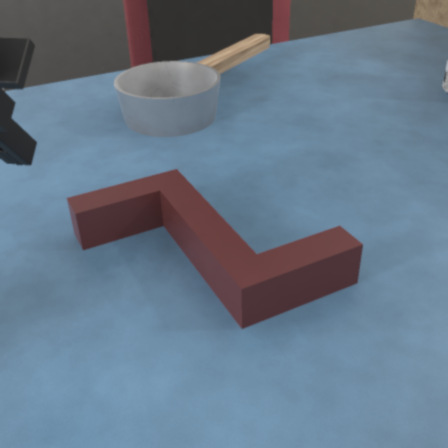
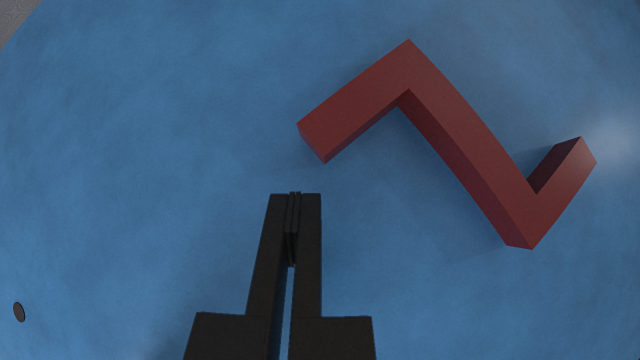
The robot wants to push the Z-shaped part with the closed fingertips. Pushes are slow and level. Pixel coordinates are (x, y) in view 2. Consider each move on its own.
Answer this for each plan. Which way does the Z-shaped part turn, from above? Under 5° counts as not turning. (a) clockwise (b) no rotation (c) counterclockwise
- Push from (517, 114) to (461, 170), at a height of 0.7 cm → a
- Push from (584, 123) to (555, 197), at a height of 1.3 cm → a
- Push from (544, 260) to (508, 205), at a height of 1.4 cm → b
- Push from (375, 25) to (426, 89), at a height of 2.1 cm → b
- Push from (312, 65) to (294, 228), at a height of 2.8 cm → c
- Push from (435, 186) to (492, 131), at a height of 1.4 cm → c
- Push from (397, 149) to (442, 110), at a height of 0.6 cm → a
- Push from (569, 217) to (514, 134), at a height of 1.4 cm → c
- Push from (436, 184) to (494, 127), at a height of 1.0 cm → c
